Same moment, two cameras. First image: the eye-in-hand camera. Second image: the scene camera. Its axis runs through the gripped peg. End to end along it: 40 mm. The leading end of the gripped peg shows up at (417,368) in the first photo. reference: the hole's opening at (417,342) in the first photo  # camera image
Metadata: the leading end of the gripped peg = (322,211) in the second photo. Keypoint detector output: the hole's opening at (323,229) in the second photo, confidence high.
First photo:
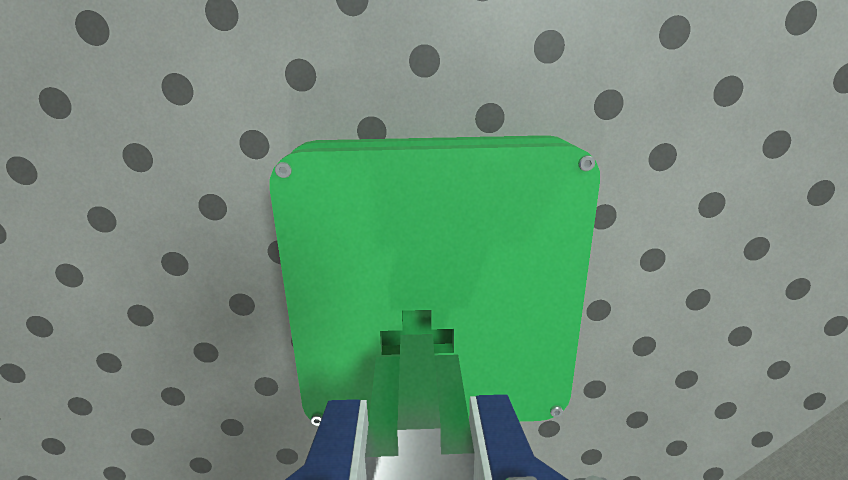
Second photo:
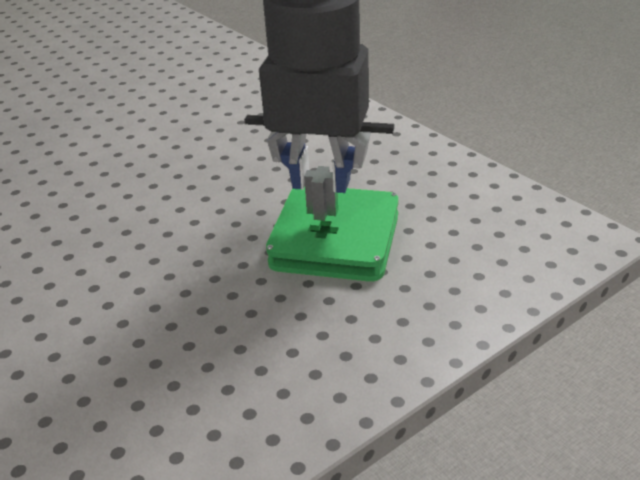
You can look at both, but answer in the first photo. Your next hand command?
Shift the gripped peg 2.0 mm away from the viewer. Then slide it straight in.
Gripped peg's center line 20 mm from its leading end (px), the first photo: (418,411)
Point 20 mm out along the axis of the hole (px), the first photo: (418,376)
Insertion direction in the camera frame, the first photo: [-0.03, -0.37, 0.93]
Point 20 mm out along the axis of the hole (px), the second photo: (322,211)
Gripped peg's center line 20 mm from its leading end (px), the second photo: (321,193)
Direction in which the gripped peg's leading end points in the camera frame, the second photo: [0.05, 0.80, 0.60]
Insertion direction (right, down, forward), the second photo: [0.05, 0.80, 0.60]
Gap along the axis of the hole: 18.4 mm
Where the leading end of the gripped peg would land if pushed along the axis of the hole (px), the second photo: (323,228)
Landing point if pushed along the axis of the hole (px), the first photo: (416,337)
